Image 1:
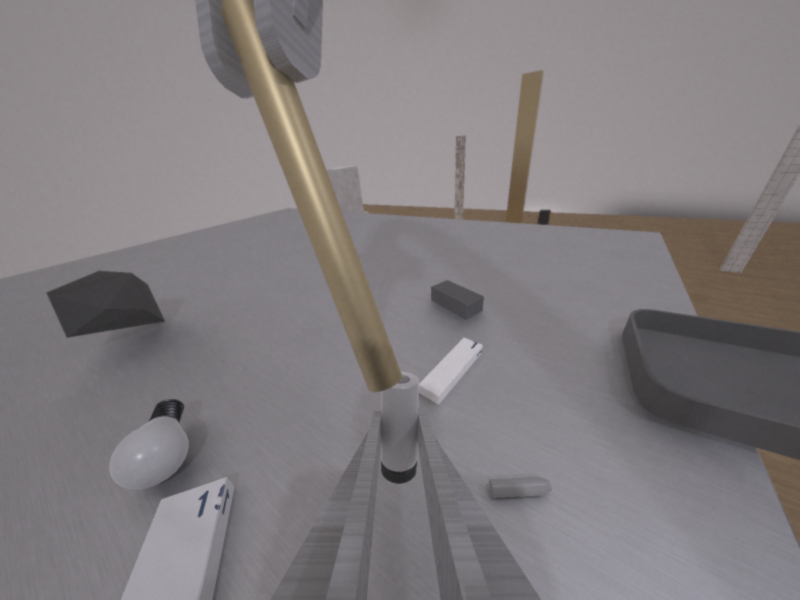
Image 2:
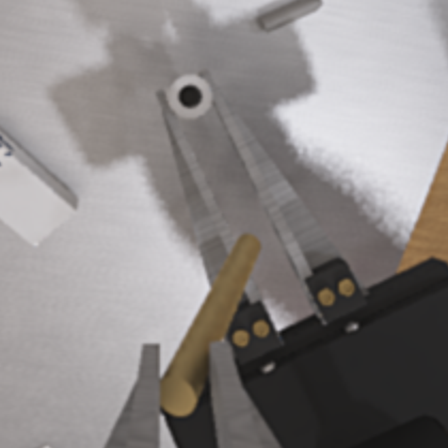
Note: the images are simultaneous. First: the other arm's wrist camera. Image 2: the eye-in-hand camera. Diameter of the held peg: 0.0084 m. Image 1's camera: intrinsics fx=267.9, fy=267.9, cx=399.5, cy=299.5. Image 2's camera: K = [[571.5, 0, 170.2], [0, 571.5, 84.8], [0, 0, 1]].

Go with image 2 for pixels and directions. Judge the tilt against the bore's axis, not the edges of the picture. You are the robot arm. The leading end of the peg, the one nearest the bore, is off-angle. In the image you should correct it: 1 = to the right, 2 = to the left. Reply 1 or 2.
2

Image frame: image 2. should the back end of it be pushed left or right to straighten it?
right

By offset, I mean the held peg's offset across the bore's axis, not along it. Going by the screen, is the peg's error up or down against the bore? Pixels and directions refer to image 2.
The error is down on the screen.

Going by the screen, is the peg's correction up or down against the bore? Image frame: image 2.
The correction is up on the screen.

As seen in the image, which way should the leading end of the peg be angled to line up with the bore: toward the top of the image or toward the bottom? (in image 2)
bottom

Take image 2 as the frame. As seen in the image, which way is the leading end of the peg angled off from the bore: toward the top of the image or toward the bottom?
top

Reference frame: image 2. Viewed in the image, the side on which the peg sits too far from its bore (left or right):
Right

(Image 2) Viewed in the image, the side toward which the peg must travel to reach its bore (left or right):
Left
